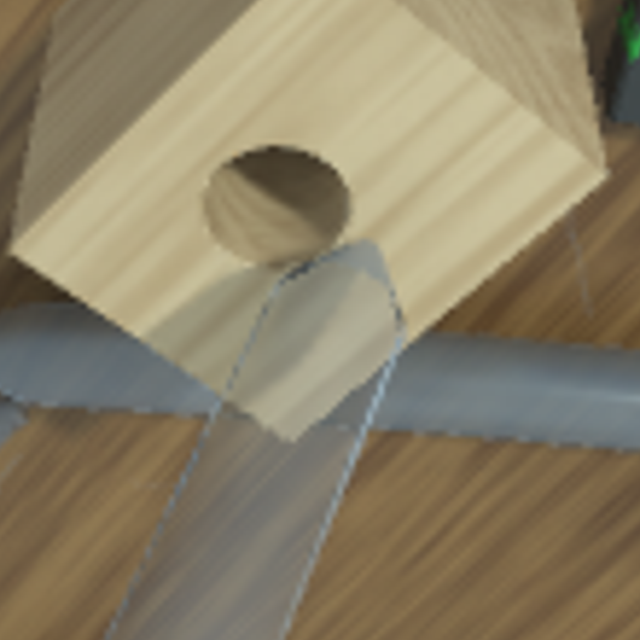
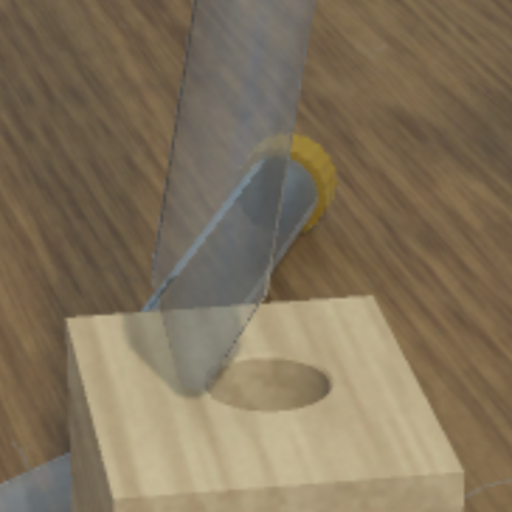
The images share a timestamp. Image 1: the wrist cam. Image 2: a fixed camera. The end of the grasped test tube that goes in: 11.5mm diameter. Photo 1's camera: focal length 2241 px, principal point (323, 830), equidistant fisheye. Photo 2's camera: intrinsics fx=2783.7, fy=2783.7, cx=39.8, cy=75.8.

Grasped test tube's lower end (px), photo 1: (366, 252)
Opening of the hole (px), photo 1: (276, 209)
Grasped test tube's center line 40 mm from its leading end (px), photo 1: (233, 553)
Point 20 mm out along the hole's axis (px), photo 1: (272, 350)
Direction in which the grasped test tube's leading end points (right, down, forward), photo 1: [0.25, -0.73, 0.64]
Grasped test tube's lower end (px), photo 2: (192, 385)
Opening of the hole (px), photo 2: (267, 381)
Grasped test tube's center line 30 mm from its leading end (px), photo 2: (240, 86)
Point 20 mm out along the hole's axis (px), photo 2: (266, 195)
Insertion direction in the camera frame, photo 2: [0.03, 0.94, 0.34]
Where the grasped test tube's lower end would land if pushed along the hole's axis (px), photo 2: (192, 399)
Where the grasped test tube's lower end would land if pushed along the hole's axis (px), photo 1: (366, 242)
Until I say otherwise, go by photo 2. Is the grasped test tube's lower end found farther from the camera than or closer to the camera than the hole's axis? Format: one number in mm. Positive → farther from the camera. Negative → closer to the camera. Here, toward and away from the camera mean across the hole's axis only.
-4
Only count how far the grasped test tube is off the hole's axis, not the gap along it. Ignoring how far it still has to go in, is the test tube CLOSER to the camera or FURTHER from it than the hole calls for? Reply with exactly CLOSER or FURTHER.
CLOSER
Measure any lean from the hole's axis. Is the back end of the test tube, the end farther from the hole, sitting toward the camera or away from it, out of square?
Away from it
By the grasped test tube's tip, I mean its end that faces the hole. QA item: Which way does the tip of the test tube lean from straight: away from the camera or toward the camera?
The tip leans 11° toward the camera.
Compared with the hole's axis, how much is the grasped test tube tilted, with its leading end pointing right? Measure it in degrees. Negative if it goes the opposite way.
-10
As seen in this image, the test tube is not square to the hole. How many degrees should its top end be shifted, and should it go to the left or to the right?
10 degrees, to the left
